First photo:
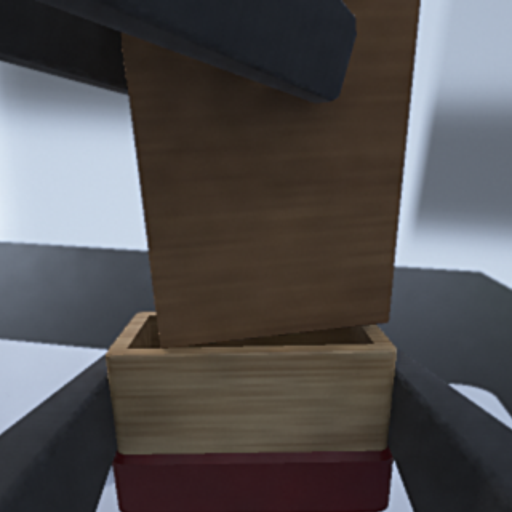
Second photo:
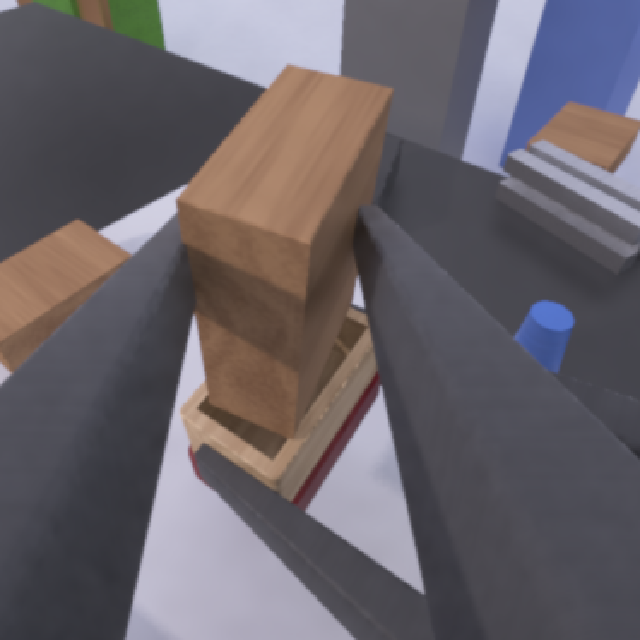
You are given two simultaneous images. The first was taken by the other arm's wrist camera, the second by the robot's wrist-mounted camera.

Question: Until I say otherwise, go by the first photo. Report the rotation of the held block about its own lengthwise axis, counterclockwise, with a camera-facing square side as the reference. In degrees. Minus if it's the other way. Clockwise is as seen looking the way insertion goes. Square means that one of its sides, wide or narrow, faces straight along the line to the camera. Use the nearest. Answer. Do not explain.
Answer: 13
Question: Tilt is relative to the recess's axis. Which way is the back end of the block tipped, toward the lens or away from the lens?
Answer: Toward the lens
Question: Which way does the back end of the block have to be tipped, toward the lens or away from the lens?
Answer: Away from the lens
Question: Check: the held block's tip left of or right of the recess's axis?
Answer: right
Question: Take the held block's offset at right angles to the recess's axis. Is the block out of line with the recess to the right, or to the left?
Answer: right
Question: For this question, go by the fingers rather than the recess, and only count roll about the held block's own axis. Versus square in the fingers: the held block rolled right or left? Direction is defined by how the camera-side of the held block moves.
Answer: left
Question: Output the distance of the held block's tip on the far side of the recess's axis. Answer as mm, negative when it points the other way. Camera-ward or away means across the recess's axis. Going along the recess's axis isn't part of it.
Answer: 2
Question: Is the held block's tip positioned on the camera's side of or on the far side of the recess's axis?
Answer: far side
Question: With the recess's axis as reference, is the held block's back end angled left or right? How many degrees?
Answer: 1 degree left
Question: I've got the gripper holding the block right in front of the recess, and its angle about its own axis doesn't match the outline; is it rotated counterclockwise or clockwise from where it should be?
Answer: It's rotated 11° counterclockwise from where it should be.
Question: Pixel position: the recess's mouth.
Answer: (249, 328)
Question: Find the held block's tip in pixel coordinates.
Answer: (265, 316)
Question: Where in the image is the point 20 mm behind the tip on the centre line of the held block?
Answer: (262, 220)
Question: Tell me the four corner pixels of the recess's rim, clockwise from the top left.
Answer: (149, 315), (350, 311), (374, 344), (126, 349)
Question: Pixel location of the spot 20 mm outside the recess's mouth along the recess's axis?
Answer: (247, 230)
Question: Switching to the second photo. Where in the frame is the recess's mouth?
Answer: (286, 365)
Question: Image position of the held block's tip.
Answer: (286, 348)
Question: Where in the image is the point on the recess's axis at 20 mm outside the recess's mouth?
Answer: (283, 319)
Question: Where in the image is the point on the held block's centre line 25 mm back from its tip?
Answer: (289, 293)
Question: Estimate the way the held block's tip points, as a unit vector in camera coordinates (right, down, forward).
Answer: [0.00, 0.68, 0.74]
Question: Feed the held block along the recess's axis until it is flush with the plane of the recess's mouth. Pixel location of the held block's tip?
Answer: (286, 353)
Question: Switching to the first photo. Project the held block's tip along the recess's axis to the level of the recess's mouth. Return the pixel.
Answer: (265, 324)
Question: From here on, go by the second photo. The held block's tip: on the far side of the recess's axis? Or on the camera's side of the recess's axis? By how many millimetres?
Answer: 4 mm to the far side
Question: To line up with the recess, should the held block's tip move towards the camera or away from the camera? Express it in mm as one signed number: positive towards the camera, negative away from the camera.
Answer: 4
